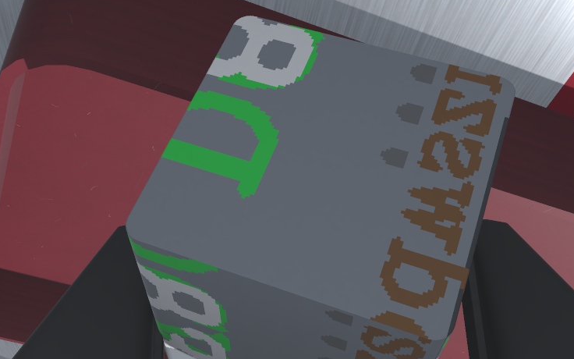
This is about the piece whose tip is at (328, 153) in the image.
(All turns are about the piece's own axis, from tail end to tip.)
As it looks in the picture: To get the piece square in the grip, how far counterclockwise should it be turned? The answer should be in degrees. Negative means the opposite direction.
23

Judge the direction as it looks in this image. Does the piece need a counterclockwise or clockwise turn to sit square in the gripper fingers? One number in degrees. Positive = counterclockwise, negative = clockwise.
23

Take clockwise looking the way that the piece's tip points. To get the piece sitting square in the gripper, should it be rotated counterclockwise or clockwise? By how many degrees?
23° clockwise

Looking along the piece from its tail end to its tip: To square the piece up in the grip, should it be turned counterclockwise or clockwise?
Clockwise
